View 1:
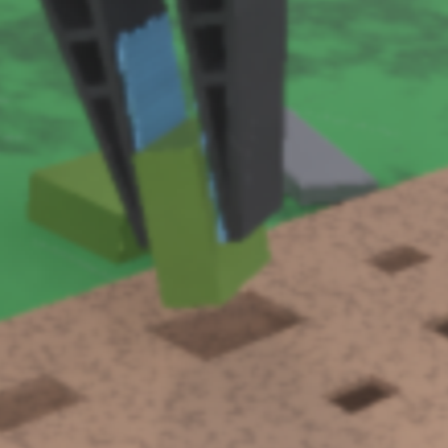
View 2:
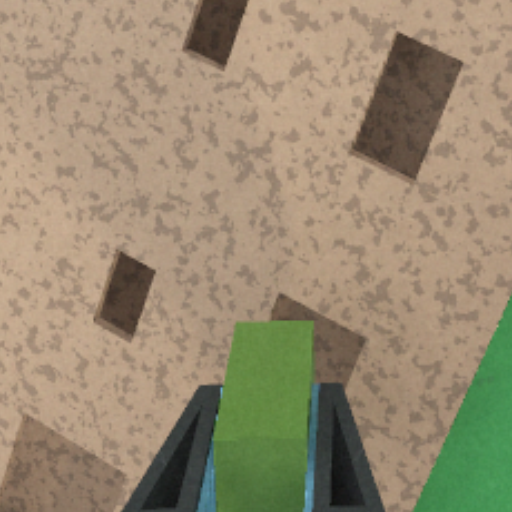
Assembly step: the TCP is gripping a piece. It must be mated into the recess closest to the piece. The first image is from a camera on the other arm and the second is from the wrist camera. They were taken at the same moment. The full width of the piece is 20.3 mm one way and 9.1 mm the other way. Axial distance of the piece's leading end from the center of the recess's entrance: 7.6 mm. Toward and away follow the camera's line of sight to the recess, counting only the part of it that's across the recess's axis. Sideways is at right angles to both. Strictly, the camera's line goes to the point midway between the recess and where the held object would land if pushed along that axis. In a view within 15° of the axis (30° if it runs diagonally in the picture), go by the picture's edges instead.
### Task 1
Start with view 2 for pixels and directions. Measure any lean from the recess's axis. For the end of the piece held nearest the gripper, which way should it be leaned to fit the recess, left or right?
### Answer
left
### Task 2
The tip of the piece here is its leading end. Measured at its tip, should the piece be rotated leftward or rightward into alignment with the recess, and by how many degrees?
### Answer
Rightward, 17°
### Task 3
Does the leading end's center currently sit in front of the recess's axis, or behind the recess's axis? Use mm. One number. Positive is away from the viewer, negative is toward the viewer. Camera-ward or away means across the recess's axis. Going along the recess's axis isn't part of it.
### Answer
-3.6
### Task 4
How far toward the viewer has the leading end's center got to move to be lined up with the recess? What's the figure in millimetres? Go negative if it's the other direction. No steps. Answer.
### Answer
-3.6
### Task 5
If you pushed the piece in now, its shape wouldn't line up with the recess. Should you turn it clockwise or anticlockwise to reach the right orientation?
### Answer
Turn it clockwise.
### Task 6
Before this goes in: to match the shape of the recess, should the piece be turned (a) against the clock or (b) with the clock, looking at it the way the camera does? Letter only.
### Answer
b
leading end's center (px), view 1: [218, 284]
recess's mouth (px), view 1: [228, 324]
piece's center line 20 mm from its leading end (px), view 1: [194, 149]
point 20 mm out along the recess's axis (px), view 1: [246, 199]
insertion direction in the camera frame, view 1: [-0.10, 0.86, 0.50]
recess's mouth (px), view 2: [292, 390]
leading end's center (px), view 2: [277, 398]
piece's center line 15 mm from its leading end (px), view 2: [268, 479]
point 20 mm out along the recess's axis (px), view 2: [222, 482]
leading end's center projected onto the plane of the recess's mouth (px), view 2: [300, 367]
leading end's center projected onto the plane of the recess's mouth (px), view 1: [212, 331]
